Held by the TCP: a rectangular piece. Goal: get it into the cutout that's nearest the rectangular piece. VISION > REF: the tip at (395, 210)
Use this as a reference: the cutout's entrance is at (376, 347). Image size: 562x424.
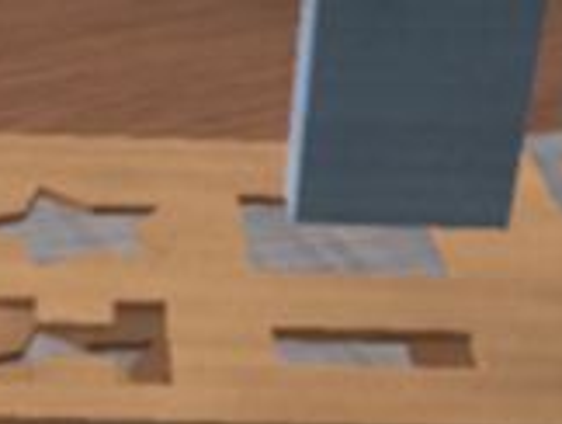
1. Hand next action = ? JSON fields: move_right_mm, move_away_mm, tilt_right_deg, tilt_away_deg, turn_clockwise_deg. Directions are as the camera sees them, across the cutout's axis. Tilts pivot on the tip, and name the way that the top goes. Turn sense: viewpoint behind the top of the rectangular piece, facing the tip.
{"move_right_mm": 0.0, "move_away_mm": 0.0, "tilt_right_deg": 0, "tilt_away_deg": 0, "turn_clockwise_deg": 0}

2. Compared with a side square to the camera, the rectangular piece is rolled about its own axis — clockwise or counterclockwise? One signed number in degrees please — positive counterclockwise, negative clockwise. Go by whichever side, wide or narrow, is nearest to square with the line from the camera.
+11

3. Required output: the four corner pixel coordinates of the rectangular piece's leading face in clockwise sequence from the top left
(284, 190), (493, 196), (509, 230), (292, 224)

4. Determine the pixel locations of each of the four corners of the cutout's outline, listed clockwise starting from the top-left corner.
(270, 325), (471, 331), (486, 369), (277, 363)

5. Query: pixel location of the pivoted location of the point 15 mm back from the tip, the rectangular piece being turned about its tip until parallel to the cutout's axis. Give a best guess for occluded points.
(412, 82)

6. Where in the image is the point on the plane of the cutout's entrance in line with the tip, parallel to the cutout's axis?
(376, 347)

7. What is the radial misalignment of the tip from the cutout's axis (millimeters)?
0
